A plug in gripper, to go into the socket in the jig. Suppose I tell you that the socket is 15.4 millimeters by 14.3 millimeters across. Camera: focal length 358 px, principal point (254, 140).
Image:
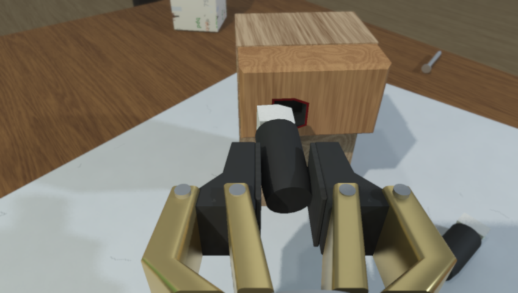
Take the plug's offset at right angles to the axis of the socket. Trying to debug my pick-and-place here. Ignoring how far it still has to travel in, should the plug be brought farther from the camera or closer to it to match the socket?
Farther

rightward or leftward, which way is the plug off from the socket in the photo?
leftward

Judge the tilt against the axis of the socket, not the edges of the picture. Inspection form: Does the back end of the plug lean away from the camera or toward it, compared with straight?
The back end leans 8° away from the camera.
